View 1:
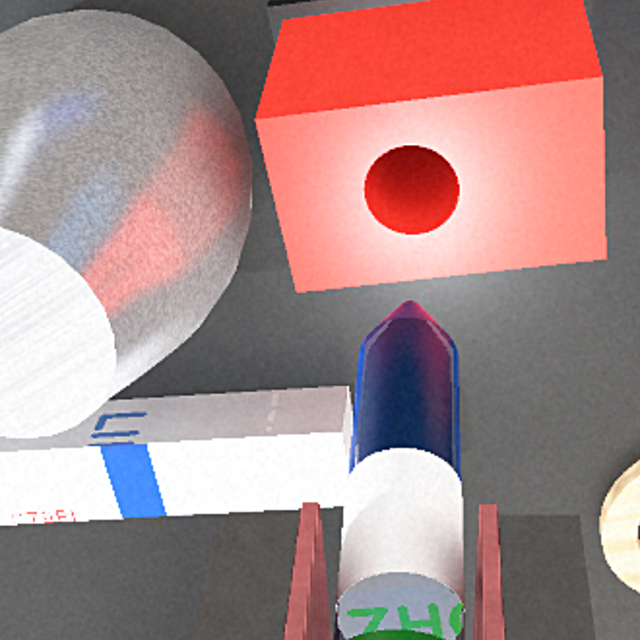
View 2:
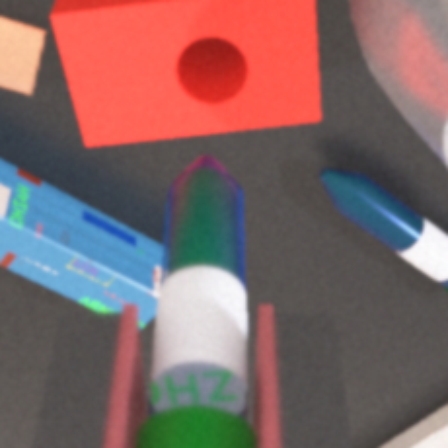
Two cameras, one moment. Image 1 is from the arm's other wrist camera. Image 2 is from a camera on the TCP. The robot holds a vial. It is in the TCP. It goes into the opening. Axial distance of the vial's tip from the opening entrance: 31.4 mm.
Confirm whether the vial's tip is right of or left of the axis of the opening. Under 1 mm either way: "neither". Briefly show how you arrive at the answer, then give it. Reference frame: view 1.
Leading end at (410, 310), opening at (411, 191)
Gap along the axis ≈ 31.4 mm
Pushed straight in, it lands at (414, 191)
Its miss has a component of 2.6 px right
Scale that way ≈ 6.96 px/mm
Offset = 2.6 / 6.96 = 0.4 mm
=> neither
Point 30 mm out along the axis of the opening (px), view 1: (407, 304)
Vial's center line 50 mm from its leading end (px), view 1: (400, 611)
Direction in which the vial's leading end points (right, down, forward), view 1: [0.01, -0.70, 0.72]
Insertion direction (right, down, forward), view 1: [0.01, -0.70, 0.72]
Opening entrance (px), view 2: (211, 71)
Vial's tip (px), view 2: (206, 162)
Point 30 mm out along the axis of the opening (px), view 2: (209, 158)
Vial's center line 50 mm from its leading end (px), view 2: (198, 390)
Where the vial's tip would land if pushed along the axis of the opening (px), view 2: (209, 71)
